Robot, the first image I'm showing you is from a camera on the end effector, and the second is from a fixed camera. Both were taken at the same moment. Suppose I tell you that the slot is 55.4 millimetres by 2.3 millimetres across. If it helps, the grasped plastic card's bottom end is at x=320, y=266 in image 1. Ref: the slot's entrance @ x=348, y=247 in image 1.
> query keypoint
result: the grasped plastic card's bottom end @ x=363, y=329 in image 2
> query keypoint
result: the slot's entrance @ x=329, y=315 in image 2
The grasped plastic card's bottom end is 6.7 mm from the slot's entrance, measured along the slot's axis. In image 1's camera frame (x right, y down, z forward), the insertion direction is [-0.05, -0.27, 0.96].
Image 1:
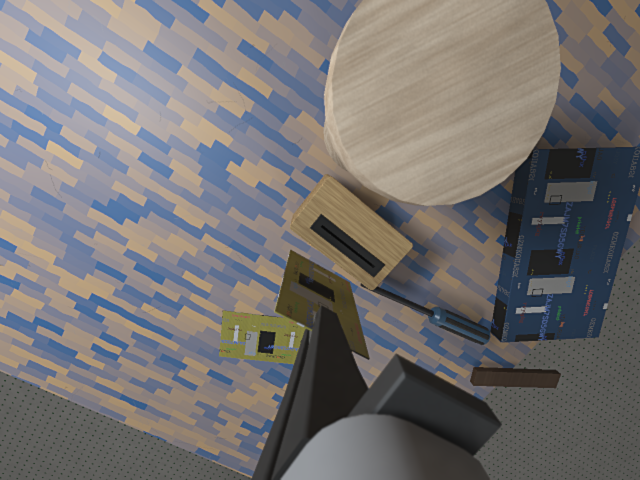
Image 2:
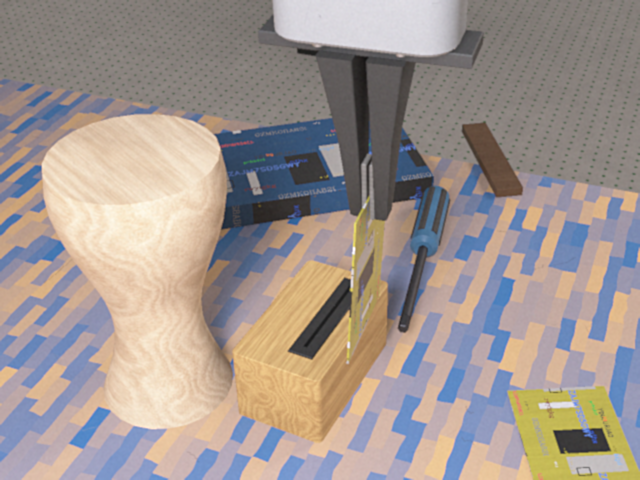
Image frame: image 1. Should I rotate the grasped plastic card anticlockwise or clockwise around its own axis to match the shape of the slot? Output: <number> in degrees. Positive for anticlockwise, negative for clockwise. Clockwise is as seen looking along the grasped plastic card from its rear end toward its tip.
-8

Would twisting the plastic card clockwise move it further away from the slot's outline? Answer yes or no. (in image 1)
No

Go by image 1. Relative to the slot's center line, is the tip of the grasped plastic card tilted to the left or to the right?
right

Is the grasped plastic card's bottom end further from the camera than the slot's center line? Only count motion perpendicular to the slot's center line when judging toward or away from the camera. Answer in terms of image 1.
yes
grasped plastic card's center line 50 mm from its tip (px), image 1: x=321, y=299
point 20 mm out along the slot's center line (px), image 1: x=352, y=255
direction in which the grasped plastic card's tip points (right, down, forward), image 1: [-0.02, -0.30, 0.95]
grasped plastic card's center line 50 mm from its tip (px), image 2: x=368, y=252
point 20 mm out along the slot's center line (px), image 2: x=328, y=286
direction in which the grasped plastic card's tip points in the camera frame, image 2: [-0.02, 0.80, 0.60]
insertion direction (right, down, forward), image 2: [0.02, 0.81, 0.59]
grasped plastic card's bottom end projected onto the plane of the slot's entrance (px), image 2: x=363, y=338
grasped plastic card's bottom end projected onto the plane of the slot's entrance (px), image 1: x=320, y=263
